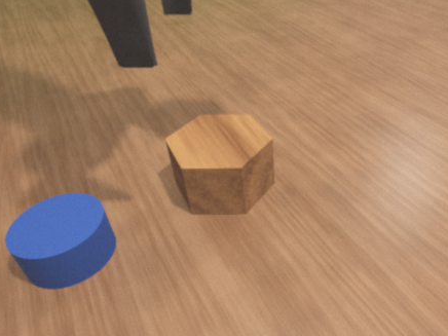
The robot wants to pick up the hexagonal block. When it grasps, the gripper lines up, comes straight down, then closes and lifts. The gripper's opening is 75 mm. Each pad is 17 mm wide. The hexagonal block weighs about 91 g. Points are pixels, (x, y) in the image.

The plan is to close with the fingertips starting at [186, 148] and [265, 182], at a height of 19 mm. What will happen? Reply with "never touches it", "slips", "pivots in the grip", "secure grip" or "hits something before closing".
secure grip
